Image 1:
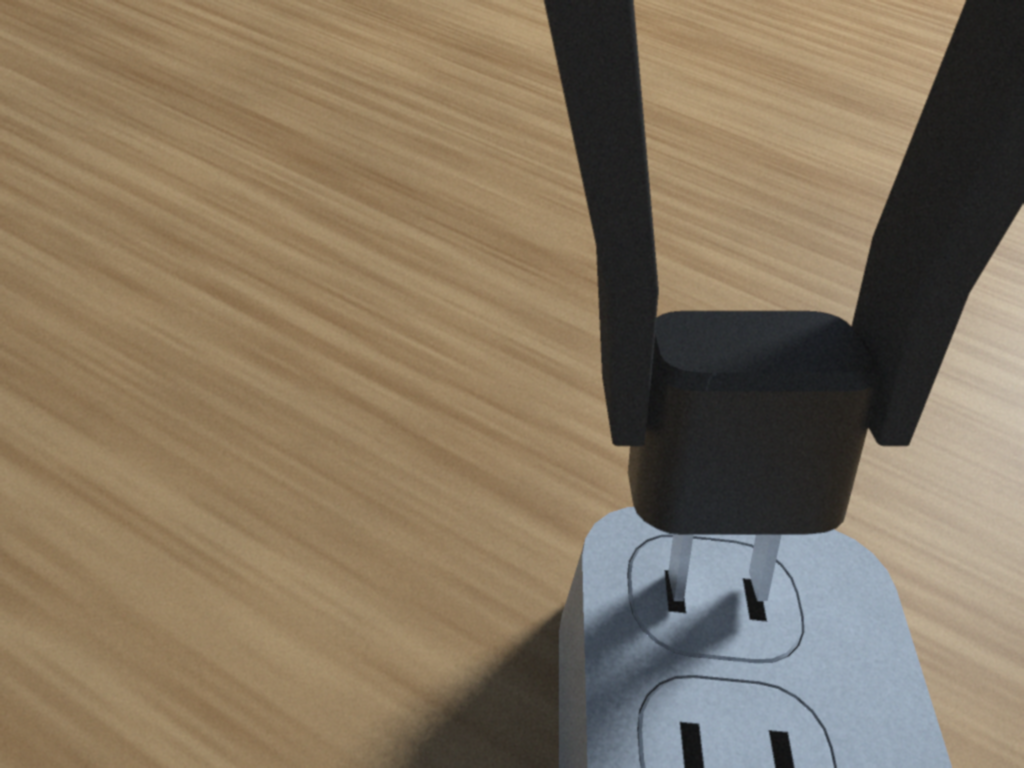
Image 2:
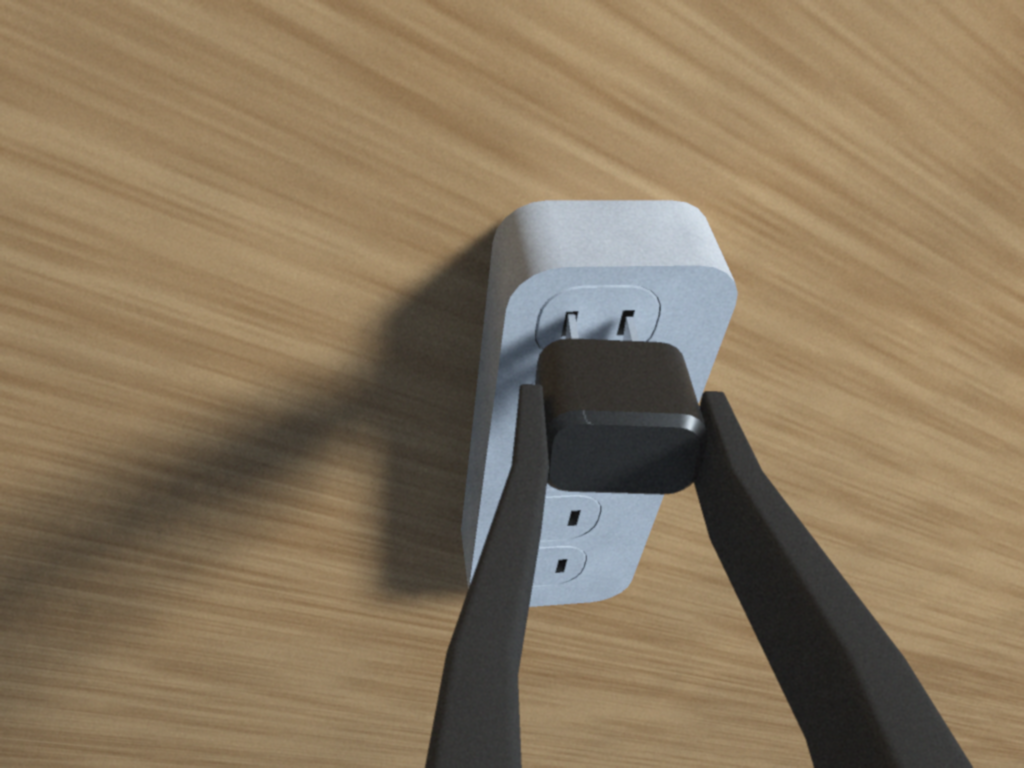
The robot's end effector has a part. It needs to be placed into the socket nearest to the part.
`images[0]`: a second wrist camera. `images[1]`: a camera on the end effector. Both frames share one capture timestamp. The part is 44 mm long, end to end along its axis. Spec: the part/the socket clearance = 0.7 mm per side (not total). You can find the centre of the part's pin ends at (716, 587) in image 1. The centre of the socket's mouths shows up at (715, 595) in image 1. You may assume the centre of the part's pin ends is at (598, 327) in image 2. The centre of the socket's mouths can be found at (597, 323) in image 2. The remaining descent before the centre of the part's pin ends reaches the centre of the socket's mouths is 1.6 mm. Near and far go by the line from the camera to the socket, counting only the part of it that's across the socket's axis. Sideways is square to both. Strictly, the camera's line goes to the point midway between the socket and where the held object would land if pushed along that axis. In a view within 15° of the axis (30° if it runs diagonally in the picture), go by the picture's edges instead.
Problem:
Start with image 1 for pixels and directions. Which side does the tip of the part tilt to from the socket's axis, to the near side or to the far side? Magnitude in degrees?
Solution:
6 degrees to the near side

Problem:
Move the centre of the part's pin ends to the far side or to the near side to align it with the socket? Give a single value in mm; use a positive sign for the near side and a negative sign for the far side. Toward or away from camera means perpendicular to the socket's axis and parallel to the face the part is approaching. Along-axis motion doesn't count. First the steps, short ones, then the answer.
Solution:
Image 1: tip at (716, 587), socket at (715, 595)
Image 2: tip at (598, 327), socket at (597, 323)
Let g be the gap along the axis, d the offset away from image 1's camera, and s the offset to the right in image 1
s ≈ -0.3 mm
In image 1 it looks 1.1 mm out along the axis: 0.62 g + 0.79 d = 1.1
In image 2 it looks 0.9 mm out along the axis: 0.72 g - 0.45 d + 0.53 s = 0.9
Solving: g = 1.6 mm, d = 0.2 mm
So: 0.2

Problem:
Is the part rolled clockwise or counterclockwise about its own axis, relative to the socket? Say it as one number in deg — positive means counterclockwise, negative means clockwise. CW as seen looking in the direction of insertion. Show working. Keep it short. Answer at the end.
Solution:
Across its tip, its midline runs from (670, 587) to (762, 587)
Matched to the socket, that would run from (670, 587) to (762, 588)
So it's rolled about 1° counterclockwise
So: 1

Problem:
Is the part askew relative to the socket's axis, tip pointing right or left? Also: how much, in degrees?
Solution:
12 degrees right
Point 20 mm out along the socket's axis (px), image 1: (754, 517)
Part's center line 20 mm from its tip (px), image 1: (733, 487)
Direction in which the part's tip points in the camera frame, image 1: [0.00, 0.84, 0.54]
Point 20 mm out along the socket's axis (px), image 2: (617, 390)
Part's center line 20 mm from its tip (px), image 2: (609, 380)
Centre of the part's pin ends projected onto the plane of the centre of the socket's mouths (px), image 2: (597, 322)
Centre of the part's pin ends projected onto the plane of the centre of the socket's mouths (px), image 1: (713, 593)
